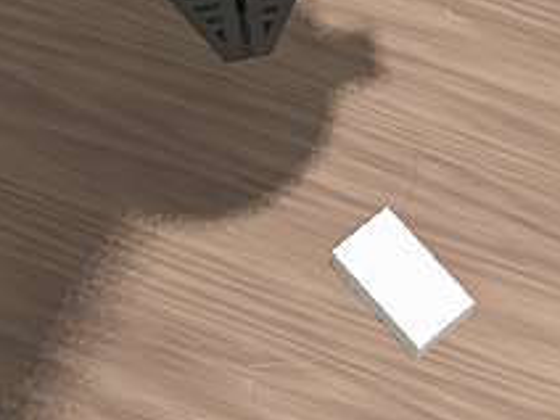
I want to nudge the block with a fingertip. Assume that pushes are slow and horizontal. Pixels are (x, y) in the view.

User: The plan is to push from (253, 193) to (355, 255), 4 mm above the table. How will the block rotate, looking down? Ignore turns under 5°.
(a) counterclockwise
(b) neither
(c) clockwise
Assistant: b
